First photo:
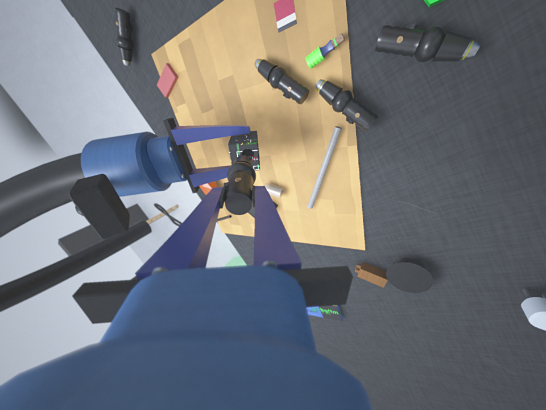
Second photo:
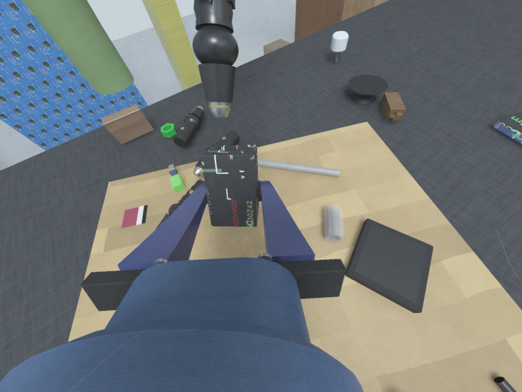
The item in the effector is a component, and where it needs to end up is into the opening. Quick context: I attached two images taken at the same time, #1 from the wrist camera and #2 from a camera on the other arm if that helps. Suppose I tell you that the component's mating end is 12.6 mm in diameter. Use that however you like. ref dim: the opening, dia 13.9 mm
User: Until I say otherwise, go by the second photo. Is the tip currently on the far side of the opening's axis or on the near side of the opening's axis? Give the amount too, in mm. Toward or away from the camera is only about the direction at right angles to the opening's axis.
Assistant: 2.9 mm to the near side
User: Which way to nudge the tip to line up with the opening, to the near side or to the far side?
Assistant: far side
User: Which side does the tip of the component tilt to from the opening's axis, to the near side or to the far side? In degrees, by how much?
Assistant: 0 degrees
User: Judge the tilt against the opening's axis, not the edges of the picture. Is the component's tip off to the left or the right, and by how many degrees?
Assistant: The left, 2°
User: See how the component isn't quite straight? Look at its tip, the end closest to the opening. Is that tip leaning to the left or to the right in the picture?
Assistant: Left
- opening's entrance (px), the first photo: (247, 155)
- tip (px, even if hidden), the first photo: (243, 159)
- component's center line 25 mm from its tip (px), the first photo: (242, 171)
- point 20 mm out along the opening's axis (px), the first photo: (247, 161)
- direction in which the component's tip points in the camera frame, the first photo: [-0.08, -0.57, 0.82]
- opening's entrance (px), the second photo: (228, 148)
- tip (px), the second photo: (220, 116)
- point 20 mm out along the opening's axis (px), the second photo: (225, 117)
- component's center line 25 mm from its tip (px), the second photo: (217, 70)
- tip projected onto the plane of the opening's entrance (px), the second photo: (223, 149)
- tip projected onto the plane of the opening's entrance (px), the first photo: (244, 153)
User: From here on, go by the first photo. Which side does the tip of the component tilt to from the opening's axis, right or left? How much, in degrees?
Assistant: 1 degree left
